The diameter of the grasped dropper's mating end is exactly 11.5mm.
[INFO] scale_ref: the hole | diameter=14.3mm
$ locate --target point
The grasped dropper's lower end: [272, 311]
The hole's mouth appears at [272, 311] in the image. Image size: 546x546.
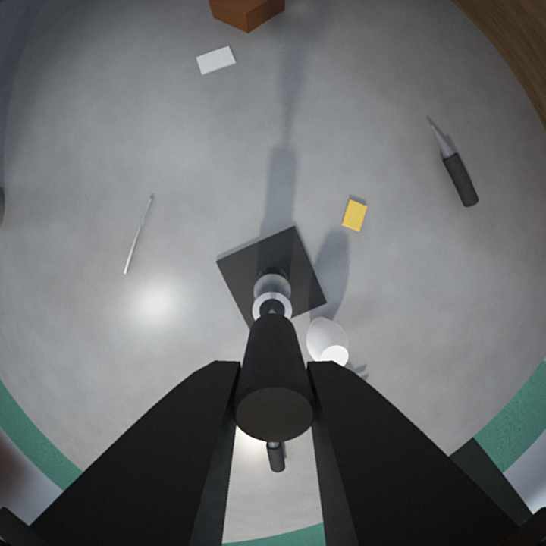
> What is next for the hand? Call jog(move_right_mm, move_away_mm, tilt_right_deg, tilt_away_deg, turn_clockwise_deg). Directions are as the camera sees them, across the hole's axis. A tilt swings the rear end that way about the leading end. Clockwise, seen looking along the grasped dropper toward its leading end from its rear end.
jog(0.0, 0.5, 0, 4, 0)
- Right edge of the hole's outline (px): [285, 311]
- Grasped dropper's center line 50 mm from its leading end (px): [273, 353]
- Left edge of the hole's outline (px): [258, 311]
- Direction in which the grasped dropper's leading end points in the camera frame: [-0.01, -0.13, 0.99]
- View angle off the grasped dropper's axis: 16°
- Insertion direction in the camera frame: [0.00, -0.20, 0.98]
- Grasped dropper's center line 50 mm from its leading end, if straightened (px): [271, 361]
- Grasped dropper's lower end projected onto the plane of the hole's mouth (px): [272, 310]
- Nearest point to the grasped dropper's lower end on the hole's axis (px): [272, 312]
